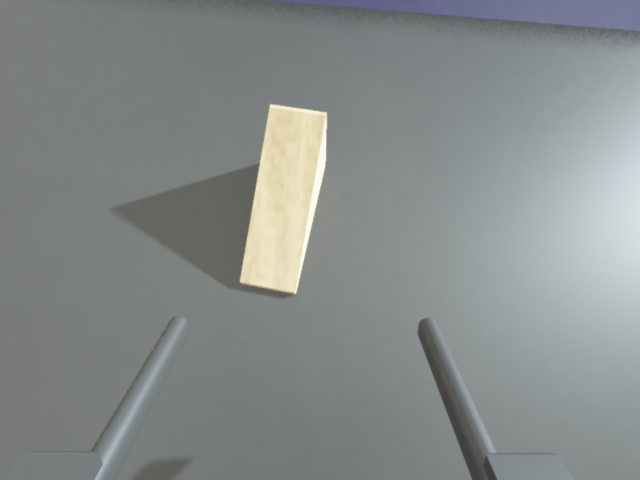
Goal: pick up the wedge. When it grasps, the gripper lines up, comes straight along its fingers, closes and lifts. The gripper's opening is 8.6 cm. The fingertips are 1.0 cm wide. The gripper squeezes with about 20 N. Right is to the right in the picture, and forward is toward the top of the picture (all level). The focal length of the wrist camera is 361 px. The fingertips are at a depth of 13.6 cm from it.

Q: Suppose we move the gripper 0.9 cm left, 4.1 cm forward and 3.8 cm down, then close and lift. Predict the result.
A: A finger catches its edge, and pushes it aside.

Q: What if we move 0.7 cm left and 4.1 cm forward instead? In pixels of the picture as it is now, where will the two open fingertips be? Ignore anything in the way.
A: (188, 229) and (391, 230)

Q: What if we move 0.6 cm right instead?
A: (205, 326) and (434, 327)
